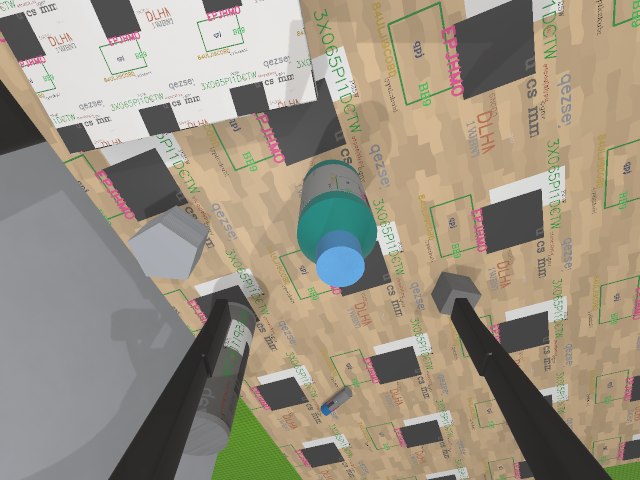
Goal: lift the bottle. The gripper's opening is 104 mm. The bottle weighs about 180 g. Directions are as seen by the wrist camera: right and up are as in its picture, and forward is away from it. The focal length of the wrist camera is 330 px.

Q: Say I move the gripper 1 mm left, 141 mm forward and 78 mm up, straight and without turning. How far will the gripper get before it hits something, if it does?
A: About 122 mm

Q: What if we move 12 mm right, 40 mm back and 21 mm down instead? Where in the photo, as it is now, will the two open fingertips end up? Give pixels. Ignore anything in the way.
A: (231, 392) and (531, 391)

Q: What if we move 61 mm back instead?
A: (170, 354) and (539, 352)

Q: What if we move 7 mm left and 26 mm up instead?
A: (214, 253) and (436, 252)

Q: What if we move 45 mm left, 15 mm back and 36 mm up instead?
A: (112, 230) and (359, 229)
